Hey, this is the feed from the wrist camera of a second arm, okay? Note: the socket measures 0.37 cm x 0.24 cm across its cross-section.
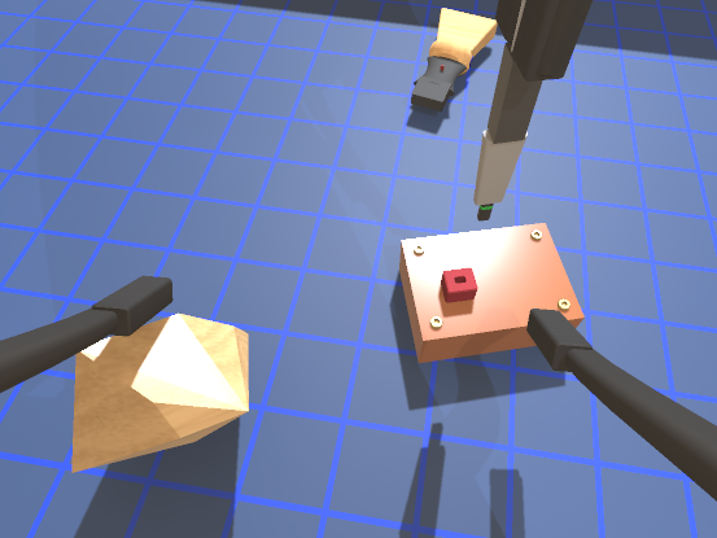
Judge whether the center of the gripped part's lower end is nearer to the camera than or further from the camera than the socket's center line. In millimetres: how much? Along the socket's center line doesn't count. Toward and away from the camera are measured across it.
5.6 mm further
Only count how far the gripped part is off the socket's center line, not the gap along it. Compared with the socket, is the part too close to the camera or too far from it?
Too far
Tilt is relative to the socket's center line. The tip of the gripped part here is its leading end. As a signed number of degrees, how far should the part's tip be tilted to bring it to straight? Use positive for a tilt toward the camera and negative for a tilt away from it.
+3°
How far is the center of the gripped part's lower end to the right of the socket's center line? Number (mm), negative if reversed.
1.4
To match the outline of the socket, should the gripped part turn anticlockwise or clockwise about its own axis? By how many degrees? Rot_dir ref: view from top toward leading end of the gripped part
Can't tell exactly from this view: probably between 24° clockwise and 10° anticlockwise. I'd look again from closer, or from another side.
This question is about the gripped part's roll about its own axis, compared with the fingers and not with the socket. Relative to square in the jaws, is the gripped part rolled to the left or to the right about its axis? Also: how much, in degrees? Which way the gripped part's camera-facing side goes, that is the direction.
Hard to tell from this view: somewhere between 18° left and 16° right. I'd look again from closer, or from another side.
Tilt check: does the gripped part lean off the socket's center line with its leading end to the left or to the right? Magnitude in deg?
1° right
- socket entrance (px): [460, 279]
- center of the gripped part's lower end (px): [483, 217]
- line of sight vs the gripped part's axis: 37°
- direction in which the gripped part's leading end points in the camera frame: [0.01, 0.48, 0.88]
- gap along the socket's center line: 26.7 mm
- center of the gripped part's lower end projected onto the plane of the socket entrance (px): [468, 267]
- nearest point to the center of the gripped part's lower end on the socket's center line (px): [474, 231]
